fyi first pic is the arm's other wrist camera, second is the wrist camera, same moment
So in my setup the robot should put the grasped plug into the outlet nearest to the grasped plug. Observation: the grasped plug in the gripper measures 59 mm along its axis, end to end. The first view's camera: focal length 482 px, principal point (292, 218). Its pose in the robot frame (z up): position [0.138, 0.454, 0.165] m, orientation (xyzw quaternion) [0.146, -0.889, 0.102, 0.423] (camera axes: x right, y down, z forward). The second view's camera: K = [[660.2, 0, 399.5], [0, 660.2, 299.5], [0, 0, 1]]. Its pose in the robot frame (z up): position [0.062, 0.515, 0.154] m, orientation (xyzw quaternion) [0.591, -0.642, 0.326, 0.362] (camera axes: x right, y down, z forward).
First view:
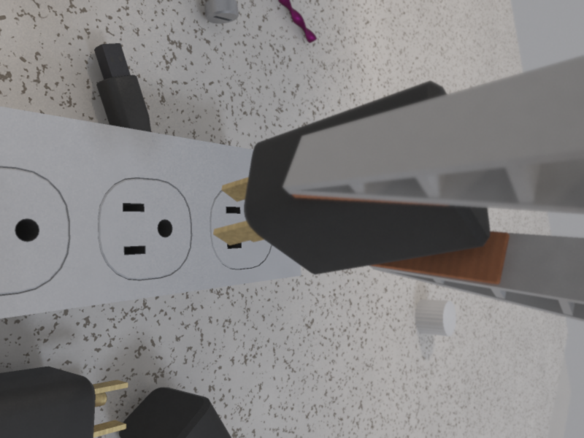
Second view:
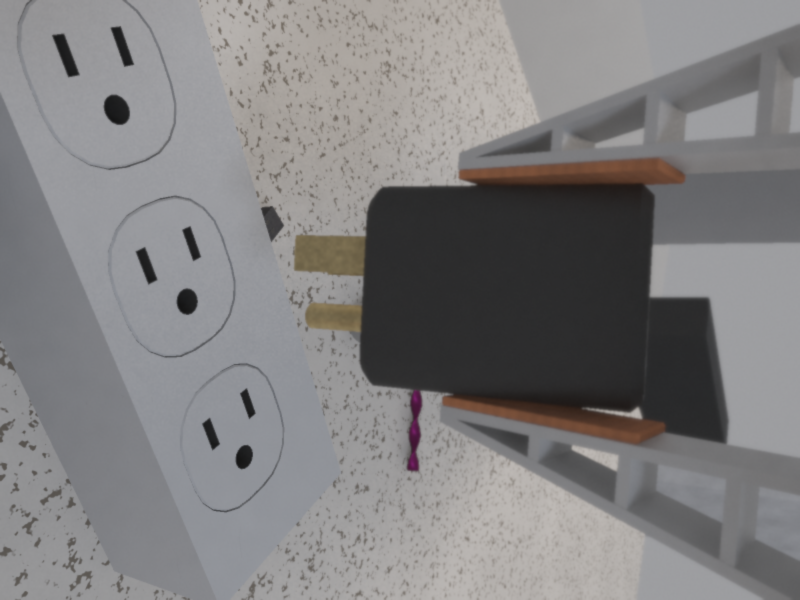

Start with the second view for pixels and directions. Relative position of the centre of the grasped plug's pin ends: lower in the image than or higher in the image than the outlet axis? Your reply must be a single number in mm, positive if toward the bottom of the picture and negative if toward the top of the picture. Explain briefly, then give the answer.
Leading end at (311, 283), outlet at (178, 276)
Gap along the axis ≈ 36.3 mm
Pushed straight in, it lands at (179, 284)
Its miss has a component of 7.5 px toward the bottom of the picture
Scale that way ≈ 4.68 px/mm
Offset = 7.5 / 4.68 = 1.6 mm
Answer: +1.6

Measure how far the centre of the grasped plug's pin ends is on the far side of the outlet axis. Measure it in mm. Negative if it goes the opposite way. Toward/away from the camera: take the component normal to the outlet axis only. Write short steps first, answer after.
The second view: leading end at (311, 283), outlet at (178, 276)
The first view: leading end at (237, 224), outlet at (149, 228)
Let g be the gap along the axis, d the offset away from the second view's camera, and s the offset downward in the second view
s ≈ 1.6 mm
In the second view it looks 23.4 mm out along the axis: 0.64 g + 0.77 d - 0.01 s = 23.4
In the first view it looks 0.6 mm across the axis (down is positive): -0.9 d + 0.44 s = 0.6
Solving: g = 36.4 mm, d = 0.1 mm
Answer: +0.1

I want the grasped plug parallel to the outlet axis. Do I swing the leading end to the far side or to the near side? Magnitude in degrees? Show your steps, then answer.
If it were straight, the grasped plug would be seen about 51° from end-on
It's seen about 61° from end-on
Its back end leans 61 - 51 = 10° to the far side, so its leading end points to the near side
Answer: far side, 10°

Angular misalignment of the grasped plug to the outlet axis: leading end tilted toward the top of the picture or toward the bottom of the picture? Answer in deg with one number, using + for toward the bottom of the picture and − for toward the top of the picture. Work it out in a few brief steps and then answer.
Leading end at (311, 283)
50 mm back along its center line: (591, 296)
If it were straight, that would be at (580, 282)
The difference has a component of 15.6 px toward the bottom of the picture
At about 6.59 px/mm, that's 15.6 / 6.59 = 2.4 mm
Its back end leans asin(2.4 / 50) = 3° that way, so its leading end points toward the top of the picture
Answer: -3

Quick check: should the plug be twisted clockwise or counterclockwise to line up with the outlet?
counterclockwise

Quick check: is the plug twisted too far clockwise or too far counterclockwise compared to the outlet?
clockwise

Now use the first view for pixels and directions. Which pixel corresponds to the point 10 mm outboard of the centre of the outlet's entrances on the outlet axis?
(169, 227)

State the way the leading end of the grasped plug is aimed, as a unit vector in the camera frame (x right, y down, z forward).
[-0.83, 0.20, 0.52]

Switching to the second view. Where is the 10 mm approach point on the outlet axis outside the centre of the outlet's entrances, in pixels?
(211, 276)

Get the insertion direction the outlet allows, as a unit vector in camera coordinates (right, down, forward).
[-0.85, -0.01, 0.52]

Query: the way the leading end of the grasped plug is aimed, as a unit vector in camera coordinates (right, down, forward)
[-0.93, -0.05, 0.36]

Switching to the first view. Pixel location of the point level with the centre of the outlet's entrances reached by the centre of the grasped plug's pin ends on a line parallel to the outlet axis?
(153, 230)
